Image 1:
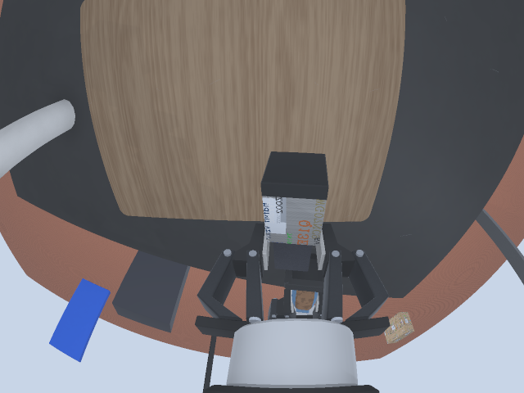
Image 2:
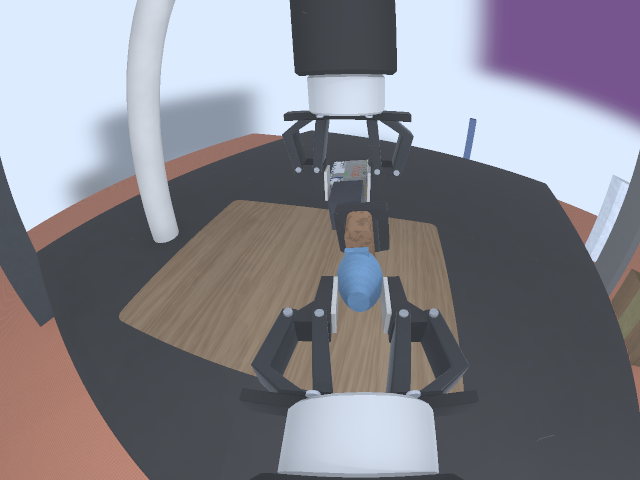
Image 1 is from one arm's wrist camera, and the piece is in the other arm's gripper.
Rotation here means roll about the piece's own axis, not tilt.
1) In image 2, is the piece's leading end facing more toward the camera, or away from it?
away
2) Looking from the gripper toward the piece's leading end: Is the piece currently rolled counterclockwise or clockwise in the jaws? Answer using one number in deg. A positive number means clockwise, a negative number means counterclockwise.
-7
